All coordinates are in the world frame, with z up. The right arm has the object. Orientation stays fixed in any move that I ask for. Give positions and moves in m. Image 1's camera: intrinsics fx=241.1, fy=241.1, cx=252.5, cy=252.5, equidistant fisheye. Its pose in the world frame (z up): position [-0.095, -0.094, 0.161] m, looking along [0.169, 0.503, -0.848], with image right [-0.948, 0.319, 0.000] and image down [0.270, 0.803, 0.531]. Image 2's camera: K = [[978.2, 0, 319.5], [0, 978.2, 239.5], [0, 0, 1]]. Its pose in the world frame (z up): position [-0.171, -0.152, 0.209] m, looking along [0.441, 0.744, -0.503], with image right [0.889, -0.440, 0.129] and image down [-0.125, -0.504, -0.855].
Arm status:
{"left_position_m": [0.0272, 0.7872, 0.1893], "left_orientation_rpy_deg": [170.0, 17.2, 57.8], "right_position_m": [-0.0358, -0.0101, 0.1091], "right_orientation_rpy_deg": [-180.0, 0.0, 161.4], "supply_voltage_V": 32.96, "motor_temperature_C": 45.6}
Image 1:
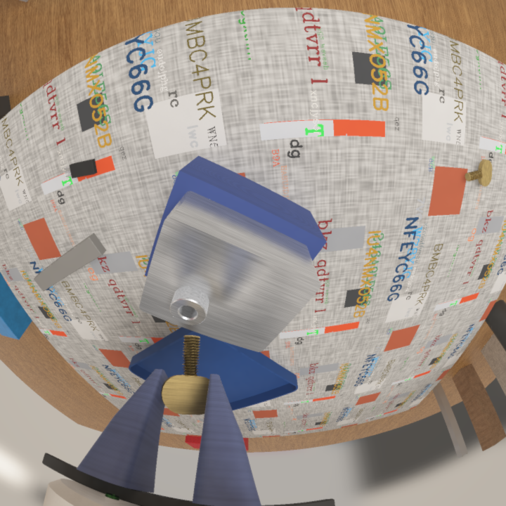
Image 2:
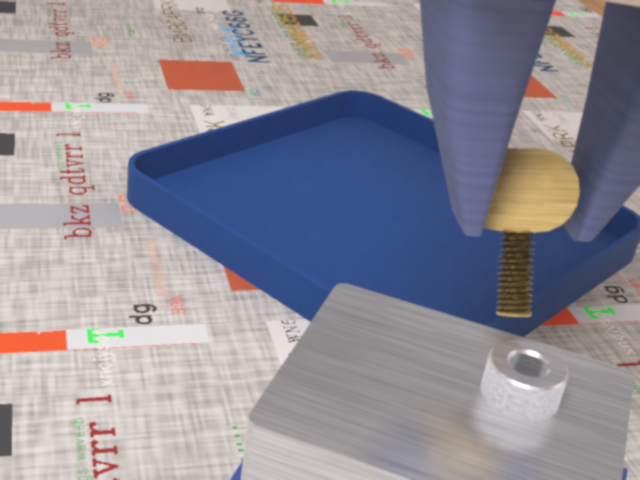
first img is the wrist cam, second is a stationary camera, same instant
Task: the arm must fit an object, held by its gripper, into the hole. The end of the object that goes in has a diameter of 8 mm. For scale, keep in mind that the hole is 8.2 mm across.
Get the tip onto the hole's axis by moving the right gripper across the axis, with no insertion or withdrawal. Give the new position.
[-0.0387, -0.0213, 0.1091]
